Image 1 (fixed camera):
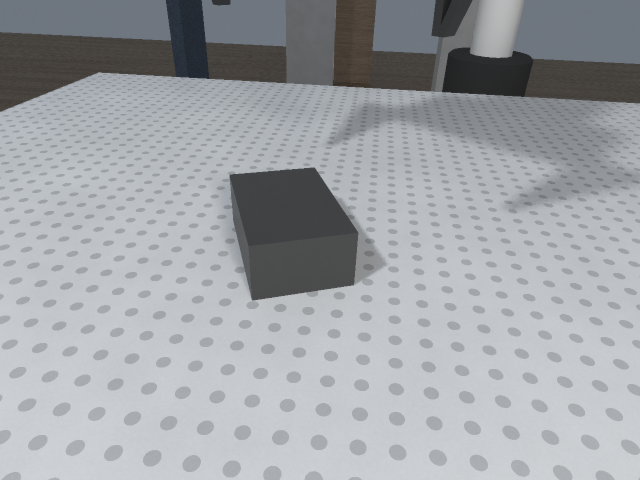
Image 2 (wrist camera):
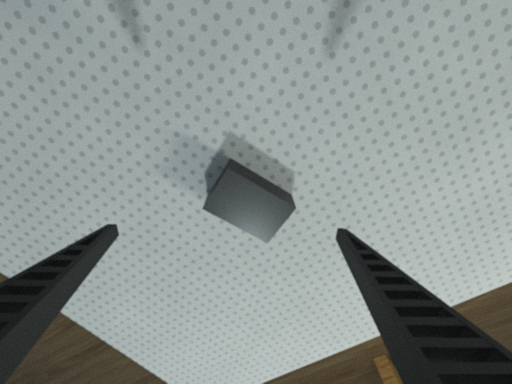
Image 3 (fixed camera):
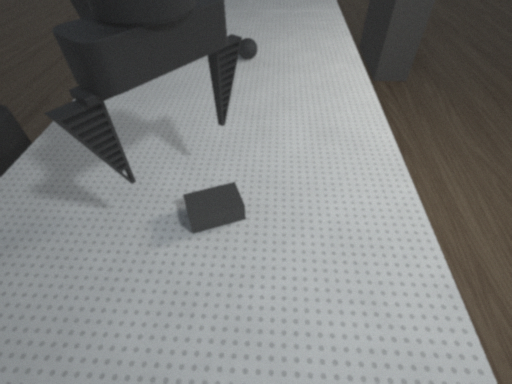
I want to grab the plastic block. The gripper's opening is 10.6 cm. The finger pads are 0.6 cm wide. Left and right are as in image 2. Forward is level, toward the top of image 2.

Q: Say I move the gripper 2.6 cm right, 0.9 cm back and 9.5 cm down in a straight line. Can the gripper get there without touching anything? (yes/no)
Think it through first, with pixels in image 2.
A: Path of the gripper's tip: (228, 231) to (269, 175)
Height above the table: 8.7 cm to -0.7 cm
After 9.2 cm, a finger hits the table at (335, 176).
Answer: no
